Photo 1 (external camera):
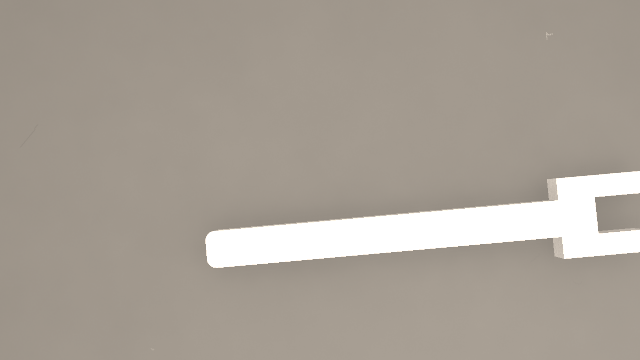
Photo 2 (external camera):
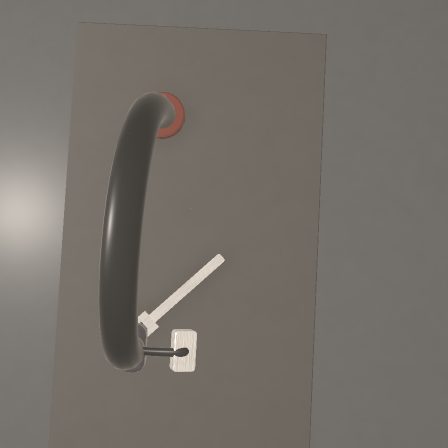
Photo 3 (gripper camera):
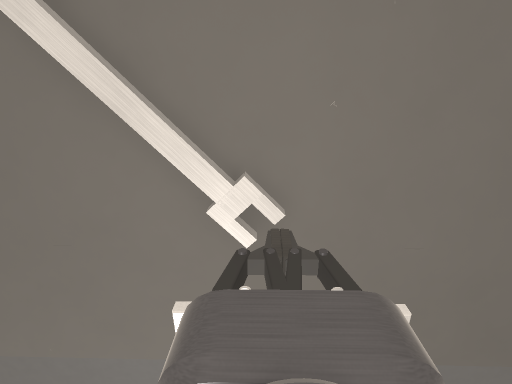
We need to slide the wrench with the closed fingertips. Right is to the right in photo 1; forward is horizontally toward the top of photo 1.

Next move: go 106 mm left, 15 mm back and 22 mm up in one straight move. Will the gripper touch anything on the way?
No.
